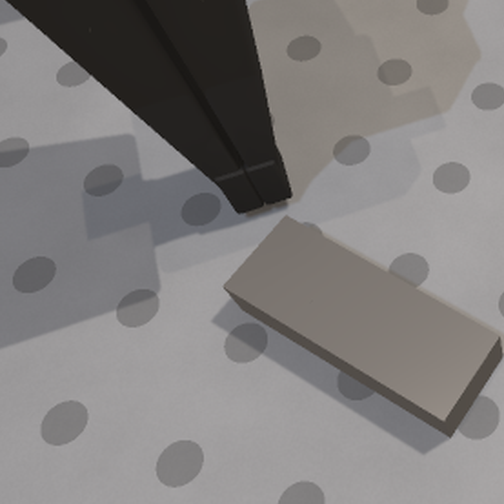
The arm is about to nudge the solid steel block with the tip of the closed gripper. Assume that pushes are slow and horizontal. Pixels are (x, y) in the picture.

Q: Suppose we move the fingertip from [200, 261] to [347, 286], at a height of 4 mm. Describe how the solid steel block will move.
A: It slides, and turns clockwise by about 15° (seen from above).
